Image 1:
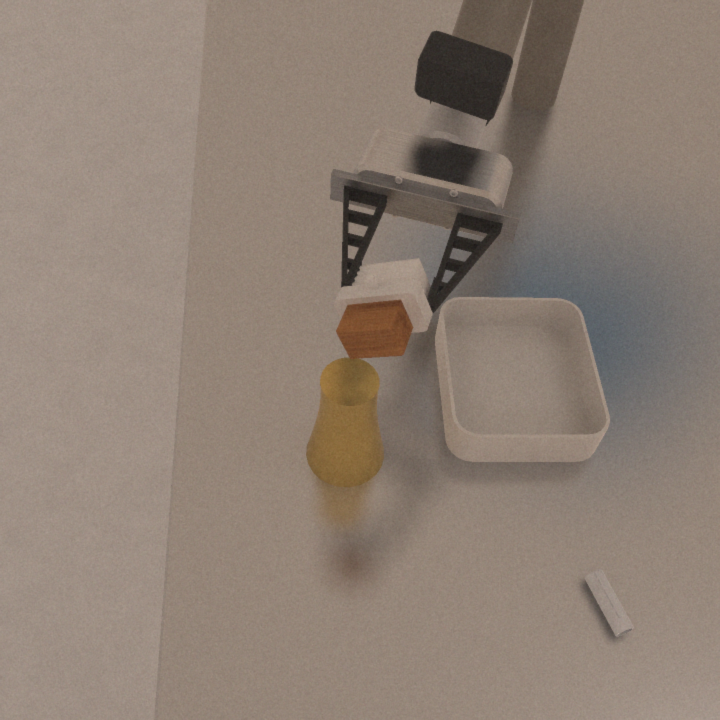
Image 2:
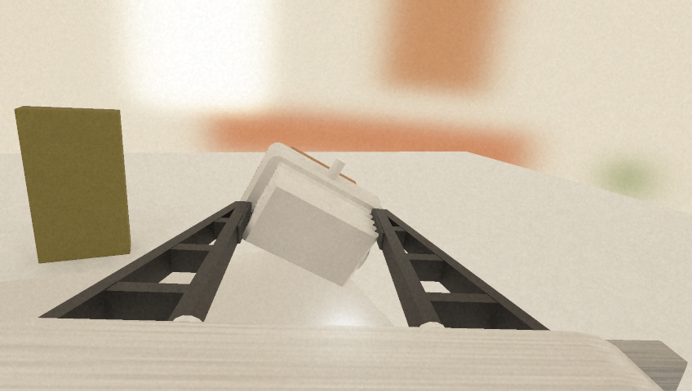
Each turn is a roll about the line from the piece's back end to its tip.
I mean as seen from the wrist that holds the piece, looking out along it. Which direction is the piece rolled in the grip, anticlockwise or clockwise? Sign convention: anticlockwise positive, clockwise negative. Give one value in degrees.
-26
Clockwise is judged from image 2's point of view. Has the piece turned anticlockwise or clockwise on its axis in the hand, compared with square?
clockwise
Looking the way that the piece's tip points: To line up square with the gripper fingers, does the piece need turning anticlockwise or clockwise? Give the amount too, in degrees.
26° anticlockwise
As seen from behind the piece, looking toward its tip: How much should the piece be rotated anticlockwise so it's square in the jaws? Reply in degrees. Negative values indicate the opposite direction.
26
